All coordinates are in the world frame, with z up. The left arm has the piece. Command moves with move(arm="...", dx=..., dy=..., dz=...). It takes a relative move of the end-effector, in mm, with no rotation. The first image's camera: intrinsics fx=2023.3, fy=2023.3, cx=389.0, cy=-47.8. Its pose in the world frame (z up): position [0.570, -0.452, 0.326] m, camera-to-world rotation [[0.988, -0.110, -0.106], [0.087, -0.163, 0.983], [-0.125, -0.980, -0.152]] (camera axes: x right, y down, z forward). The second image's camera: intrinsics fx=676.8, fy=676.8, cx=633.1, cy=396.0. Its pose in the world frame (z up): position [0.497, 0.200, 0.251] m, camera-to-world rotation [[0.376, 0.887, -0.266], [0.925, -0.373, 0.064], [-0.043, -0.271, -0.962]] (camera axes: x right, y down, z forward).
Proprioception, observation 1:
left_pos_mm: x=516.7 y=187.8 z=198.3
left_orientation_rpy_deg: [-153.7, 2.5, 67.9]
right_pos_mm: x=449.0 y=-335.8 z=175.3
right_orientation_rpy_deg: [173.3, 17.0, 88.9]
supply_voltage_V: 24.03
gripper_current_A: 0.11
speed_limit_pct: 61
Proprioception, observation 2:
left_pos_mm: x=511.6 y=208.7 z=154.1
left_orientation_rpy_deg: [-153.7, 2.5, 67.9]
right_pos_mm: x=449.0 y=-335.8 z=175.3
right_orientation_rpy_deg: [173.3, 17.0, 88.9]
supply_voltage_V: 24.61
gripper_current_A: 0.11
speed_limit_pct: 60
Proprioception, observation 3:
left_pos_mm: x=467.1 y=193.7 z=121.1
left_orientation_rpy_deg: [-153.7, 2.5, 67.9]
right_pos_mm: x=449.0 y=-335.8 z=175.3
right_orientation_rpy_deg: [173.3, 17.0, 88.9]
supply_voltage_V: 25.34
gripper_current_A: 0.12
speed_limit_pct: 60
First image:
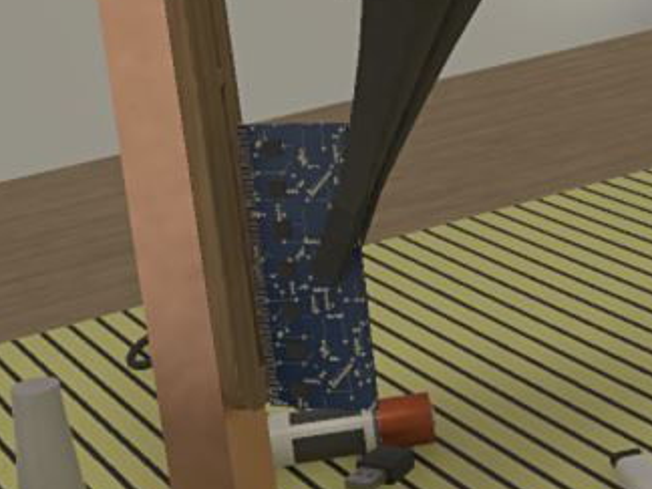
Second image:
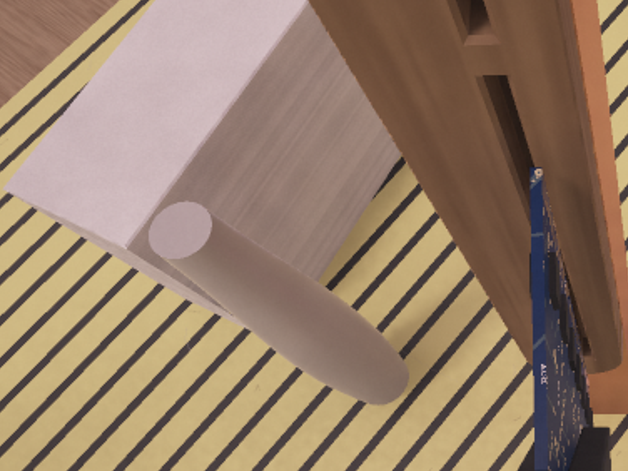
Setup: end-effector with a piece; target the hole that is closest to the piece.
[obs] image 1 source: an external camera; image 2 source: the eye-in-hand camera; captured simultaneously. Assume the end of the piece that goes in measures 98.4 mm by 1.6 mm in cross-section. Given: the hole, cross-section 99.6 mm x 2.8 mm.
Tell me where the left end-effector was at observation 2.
x=511.6 y=208.7 z=154.1

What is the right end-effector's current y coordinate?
-335.8
